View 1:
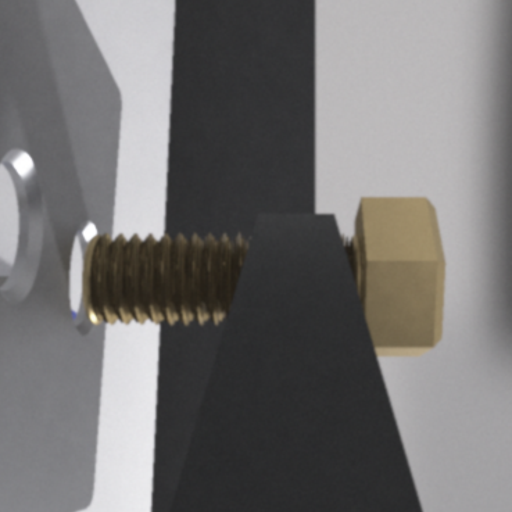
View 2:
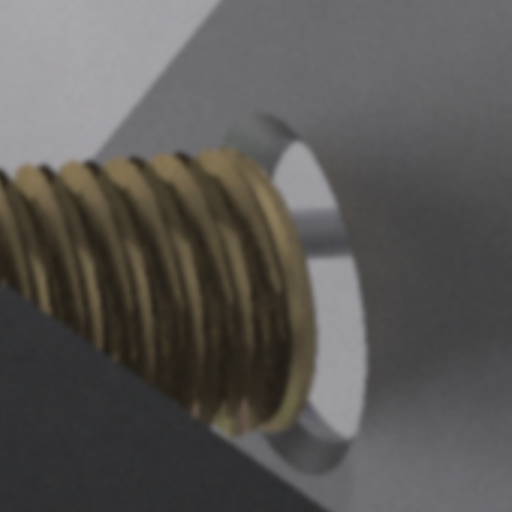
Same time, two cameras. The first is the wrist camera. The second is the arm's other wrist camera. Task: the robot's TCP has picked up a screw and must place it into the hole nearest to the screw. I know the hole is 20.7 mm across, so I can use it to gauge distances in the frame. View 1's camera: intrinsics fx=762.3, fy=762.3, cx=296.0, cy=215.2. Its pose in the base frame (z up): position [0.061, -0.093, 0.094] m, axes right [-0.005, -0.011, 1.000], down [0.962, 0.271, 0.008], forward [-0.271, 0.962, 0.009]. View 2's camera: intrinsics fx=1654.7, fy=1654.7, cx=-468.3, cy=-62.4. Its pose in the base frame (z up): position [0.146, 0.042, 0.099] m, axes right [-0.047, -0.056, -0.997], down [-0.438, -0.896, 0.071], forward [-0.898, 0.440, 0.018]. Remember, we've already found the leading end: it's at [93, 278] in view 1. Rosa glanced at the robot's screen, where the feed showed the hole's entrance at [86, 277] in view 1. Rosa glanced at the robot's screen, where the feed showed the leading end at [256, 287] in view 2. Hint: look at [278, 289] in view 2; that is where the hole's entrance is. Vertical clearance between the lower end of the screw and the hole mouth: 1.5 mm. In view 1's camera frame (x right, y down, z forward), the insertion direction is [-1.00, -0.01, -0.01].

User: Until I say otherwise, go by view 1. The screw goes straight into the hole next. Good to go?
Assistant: Yes. It's lined up and straight, so slide it straight in.
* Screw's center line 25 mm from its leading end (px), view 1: [210, 278]
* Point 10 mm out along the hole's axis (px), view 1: [133, 277]
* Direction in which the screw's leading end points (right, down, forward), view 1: [-1.00, 0.00, 0.00]
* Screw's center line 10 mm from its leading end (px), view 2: [112, 298]
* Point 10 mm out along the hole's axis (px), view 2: [133, 299]
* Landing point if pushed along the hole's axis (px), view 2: [278, 286]
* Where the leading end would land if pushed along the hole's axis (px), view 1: [86, 278]
